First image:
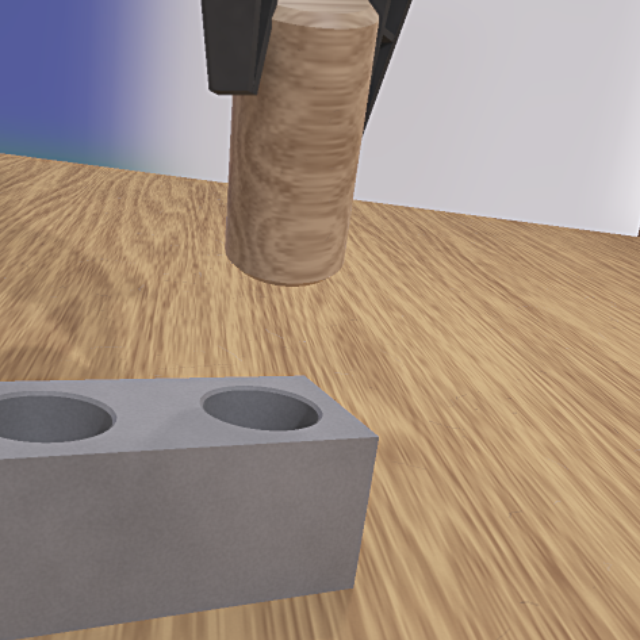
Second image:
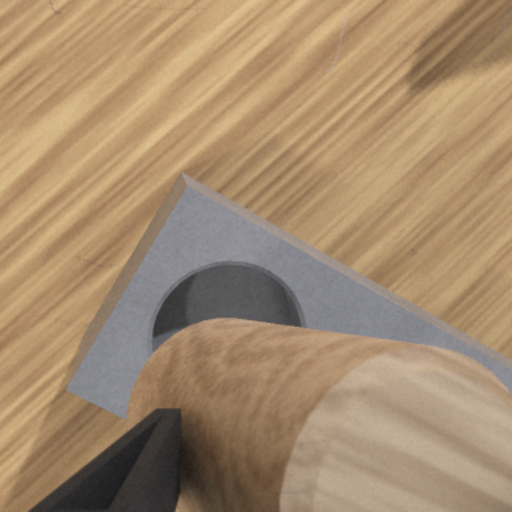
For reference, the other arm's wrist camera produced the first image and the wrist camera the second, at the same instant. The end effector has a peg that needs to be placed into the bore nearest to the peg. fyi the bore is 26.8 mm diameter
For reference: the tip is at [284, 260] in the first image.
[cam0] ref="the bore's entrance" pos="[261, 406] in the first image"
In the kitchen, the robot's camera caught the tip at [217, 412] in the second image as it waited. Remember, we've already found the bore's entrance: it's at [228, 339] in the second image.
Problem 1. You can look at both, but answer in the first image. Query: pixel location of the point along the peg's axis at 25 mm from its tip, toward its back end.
[294, 153]
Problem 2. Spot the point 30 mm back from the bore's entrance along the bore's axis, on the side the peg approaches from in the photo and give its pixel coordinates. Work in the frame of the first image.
[276, 279]
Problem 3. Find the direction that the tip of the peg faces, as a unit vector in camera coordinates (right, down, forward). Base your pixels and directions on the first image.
[-0.13, 0.78, 0.61]
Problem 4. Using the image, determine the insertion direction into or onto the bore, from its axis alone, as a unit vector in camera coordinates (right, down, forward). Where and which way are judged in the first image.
[-0.15, 0.93, 0.34]
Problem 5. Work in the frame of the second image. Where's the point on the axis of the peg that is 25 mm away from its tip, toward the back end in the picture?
[288, 443]
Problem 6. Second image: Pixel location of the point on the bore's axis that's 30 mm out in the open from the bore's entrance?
[245, 391]
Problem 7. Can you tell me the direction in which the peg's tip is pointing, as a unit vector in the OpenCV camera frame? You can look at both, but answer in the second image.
[-0.47, 0.11, 0.88]
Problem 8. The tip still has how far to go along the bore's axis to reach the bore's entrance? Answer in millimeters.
33.5 mm
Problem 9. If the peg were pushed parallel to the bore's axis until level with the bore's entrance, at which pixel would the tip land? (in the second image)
[204, 350]
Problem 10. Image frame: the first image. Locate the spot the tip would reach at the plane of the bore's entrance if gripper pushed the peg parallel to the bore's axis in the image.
[267, 400]
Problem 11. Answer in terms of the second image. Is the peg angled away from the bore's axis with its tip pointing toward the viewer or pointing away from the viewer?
away
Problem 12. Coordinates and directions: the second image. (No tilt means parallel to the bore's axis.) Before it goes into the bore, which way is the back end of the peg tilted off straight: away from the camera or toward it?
The back end is tilted 5.3° toward the camera.
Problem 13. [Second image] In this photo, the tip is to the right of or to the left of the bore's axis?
left
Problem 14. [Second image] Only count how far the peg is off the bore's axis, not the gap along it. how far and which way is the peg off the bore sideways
4.6 mm left
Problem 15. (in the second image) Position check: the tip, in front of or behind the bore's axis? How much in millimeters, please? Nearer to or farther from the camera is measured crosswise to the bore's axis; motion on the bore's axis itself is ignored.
behind, 0.5 mm
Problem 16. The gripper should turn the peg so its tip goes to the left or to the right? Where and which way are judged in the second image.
So the tip goes to the right.
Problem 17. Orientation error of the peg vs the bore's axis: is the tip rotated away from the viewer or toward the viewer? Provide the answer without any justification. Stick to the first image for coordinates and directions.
away
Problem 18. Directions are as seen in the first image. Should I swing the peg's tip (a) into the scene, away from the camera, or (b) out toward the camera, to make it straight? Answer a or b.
b
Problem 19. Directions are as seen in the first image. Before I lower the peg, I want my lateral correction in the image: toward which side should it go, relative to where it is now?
The left.
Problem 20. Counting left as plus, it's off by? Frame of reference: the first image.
-1.1 mm
